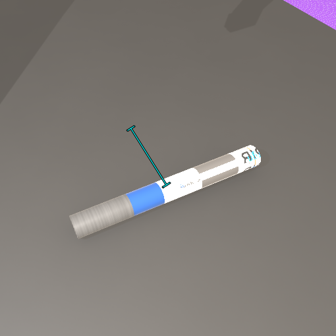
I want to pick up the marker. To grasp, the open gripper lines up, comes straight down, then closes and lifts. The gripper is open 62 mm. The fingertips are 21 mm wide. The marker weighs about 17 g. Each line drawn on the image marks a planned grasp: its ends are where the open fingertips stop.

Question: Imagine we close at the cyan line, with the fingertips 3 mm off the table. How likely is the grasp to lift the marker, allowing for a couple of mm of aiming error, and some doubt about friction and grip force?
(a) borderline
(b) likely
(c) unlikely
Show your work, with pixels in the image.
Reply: Open fingertips: (130, 128) and (166, 185)
Way in: a finger hits the marker at (185, 177).
Answer: c
